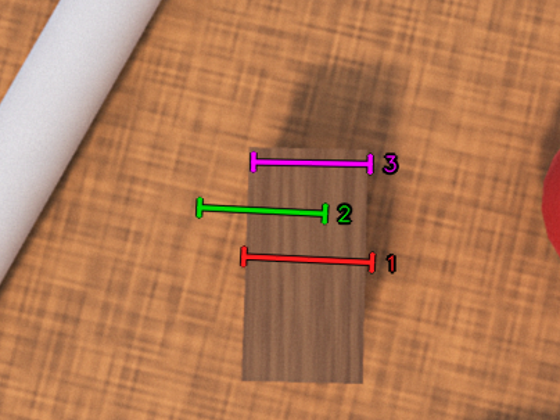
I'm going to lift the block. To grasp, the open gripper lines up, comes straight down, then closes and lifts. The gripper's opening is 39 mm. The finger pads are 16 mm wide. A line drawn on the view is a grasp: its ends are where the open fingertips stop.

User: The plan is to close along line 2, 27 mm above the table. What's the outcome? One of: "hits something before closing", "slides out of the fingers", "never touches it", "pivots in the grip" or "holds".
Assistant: hits something before closing
